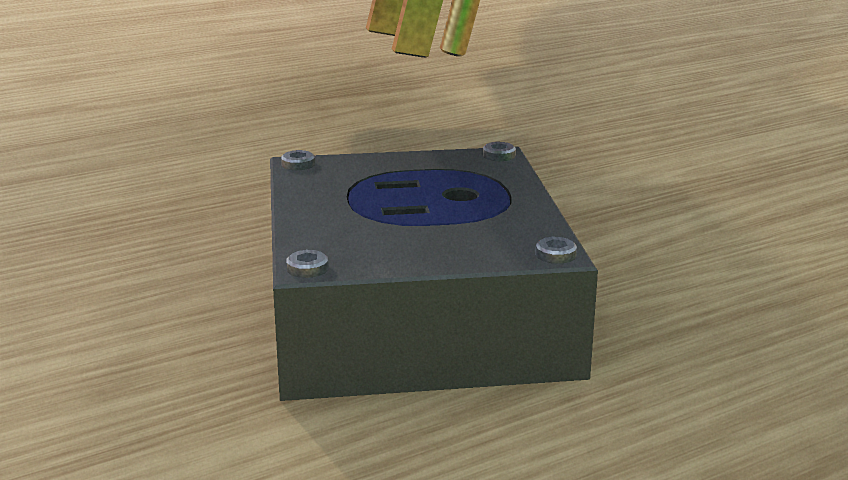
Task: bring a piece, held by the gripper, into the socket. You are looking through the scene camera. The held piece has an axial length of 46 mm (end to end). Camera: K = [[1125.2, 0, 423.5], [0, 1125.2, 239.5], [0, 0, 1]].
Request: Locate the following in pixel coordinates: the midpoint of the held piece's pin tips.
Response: [422, 48]
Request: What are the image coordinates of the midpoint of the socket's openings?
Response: [428, 195]
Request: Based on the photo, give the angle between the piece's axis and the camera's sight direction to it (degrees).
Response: 78 deg
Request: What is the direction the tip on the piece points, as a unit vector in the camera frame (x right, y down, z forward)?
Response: [-0.25, 0.90, 0.36]
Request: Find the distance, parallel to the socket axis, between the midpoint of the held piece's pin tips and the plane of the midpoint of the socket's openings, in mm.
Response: 27.0 mm
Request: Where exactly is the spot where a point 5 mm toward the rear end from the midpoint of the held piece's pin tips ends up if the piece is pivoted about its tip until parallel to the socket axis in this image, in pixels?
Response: [422, 19]
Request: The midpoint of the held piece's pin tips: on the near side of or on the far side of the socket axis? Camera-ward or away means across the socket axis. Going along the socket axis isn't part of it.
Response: far side
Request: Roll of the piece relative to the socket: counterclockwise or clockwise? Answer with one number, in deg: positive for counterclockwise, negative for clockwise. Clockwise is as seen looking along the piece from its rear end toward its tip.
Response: 15
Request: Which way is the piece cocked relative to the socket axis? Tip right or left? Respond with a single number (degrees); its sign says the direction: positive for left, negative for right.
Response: 14
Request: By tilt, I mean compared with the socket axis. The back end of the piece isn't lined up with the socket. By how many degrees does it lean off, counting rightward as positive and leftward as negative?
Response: +14°
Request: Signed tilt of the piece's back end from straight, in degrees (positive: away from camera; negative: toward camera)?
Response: +2°
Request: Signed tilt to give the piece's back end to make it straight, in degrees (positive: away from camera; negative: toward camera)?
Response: -2°
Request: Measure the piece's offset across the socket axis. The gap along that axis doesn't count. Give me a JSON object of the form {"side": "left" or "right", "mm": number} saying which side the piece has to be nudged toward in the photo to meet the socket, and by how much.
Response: {"side": "right", "mm": 1.3}
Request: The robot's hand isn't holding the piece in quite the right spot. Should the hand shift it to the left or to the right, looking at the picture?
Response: It should shift it to the right.
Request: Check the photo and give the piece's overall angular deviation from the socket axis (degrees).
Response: 15 deg
